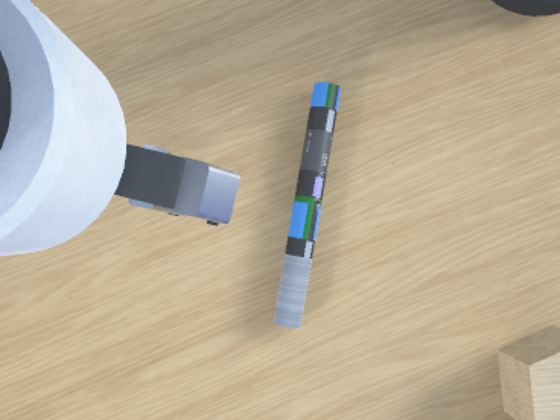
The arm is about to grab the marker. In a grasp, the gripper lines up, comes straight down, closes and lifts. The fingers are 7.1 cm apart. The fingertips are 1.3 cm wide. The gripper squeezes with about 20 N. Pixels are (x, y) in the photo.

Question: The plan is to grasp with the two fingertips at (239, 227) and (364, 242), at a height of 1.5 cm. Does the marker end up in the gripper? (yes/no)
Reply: no
